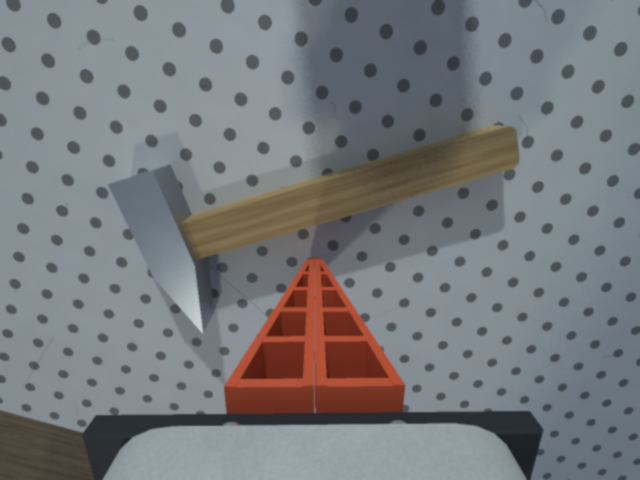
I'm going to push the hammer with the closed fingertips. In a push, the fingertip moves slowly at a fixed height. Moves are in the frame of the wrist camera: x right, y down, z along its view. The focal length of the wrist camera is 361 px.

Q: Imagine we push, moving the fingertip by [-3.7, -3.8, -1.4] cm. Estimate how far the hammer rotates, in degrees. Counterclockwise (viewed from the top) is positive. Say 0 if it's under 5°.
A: 39
